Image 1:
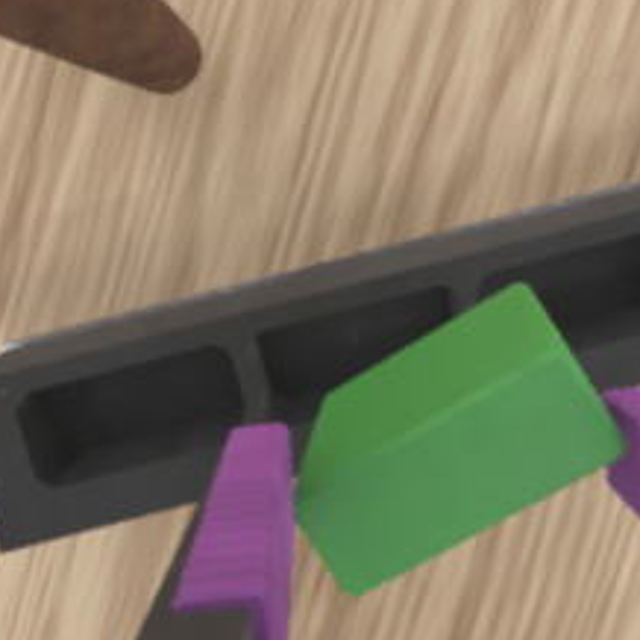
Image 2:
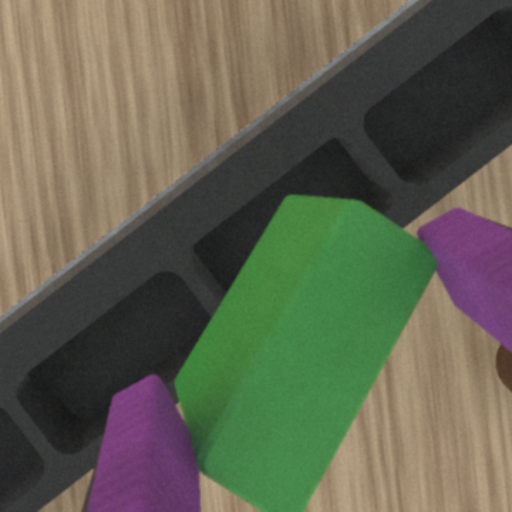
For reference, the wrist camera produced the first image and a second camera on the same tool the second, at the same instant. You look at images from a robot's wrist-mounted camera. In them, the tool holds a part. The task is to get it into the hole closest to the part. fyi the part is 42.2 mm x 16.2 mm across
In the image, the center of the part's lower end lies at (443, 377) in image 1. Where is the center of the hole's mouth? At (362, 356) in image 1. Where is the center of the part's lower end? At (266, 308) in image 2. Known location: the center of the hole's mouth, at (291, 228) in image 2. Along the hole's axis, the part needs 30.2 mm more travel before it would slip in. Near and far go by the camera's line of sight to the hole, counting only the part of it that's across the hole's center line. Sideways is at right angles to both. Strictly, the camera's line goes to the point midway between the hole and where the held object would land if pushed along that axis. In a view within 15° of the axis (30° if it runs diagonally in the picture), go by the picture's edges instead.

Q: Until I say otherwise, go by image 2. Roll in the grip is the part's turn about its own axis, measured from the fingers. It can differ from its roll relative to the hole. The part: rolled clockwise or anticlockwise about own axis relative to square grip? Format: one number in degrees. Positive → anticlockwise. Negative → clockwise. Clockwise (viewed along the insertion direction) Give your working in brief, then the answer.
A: Across its leading end, its midline runs from (209, 404) to (320, 216)
Square in the fingers, that would run from (173, 365) to (354, 254)
So it's rolled about 28° anticlockwise
Answer: 28

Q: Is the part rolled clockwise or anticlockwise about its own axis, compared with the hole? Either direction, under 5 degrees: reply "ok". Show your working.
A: Across its leading end, its midline runs from (209, 404) to (320, 216)
Matched to the hole, that would run from (182, 379) to (345, 240)
So it's rolled about 19° anticlockwise
Answer: anticlockwise

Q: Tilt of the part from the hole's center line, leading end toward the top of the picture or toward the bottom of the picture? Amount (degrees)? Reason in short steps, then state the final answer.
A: Leading end at (266, 308)
30 mm back along its center line: (312, 348)
If it were straight, that would be at (286, 371)
The difference has a component of 22.3 px toward the top of the picture
At about 6.95 px/mm, that's 22.3 / 6.95 = 3.2 mm
Its tail end leans asin(3.2 / 30) = 6° that way, so its leading end points toward the bottom of the picture
Answer: 6 degrees down

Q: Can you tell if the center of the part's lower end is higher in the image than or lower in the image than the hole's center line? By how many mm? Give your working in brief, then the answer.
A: Leading end at (266, 308), hole at (291, 228)
Gap along the axis ≈ 30.2 mm
Pushed straight in, it lands at (253, 269)
Its miss has a component of 40.8 px toward the bottom of the picture
Scale that way ≈ 4.25 px/mm
Offset = 40.8 / 4.25 = 9.6 mm
Answer: 9.6 mm lower

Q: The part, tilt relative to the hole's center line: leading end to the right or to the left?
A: left
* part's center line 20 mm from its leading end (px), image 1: (447, 427)
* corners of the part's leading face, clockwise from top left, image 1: (326, 399), (520, 284), (565, 354), (369, 465)
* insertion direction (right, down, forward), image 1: [-0.04, -0.07, 1.00]
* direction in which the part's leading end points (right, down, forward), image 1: [0.12, -0.12, 0.99]
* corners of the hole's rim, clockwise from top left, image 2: (181, 253), (343, 128), (400, 203), (239, 328)
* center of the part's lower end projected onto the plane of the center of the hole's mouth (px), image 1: (416, 332)

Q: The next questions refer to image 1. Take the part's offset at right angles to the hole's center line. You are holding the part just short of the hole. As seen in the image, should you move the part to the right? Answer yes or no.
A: No
